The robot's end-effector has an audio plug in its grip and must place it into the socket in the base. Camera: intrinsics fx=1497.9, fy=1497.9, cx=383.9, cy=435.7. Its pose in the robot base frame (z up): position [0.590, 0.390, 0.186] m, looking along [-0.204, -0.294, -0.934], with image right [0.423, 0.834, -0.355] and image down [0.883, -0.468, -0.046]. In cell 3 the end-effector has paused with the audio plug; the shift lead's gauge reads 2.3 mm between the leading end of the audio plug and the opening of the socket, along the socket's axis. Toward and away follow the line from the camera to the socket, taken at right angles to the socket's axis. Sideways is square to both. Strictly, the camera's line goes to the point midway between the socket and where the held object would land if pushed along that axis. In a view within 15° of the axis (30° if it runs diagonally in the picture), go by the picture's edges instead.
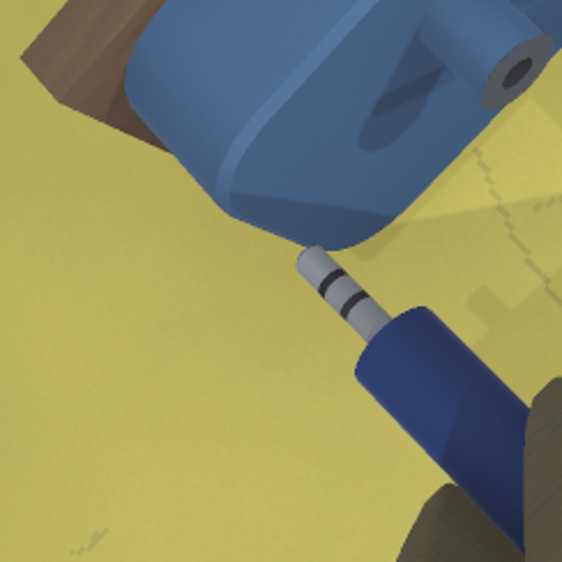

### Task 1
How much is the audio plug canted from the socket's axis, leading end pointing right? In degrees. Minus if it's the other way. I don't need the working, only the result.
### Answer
-3

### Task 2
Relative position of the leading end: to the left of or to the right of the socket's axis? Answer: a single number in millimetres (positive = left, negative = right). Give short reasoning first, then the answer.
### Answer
Leading end at (305, 255), socket at (517, 73)
Gap along the axis ≈ 2.3 mm
Pushed straight in, it lands at (292, 240)
Its miss has a component of 278.2 px left
Scale that way ≈ 9.65 px/mm
Offset = 278.2 / 9.65 = 28.8 mm
So: 28.8

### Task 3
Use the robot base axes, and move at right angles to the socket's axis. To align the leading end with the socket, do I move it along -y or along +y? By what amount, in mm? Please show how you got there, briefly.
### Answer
Move right ≈ 28.8 mm, along [-0.27, 0.96, -0.10]
Move to the far side ≈ 9.8 mm, along [0.03, -0.09, -1.00]
y: 28.8 × 0.96 + 9.8 × -0.09 = 26.8 mm
So: +y, 26.8 mm

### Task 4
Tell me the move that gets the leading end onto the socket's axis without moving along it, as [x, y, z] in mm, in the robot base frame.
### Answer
[-7.4, 26.7, -12.6]

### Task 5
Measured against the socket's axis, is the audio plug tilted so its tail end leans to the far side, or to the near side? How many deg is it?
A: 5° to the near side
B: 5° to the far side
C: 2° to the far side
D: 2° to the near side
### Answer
A

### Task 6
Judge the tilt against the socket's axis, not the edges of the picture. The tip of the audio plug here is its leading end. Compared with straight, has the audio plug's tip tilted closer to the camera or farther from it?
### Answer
Farther from the camera.

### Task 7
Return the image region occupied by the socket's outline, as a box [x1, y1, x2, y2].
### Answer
[502, 57, 532, 88]

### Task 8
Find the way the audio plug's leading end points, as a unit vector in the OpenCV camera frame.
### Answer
[-0.64, -0.68, 0.36]

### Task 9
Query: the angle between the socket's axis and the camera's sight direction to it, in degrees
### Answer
67°
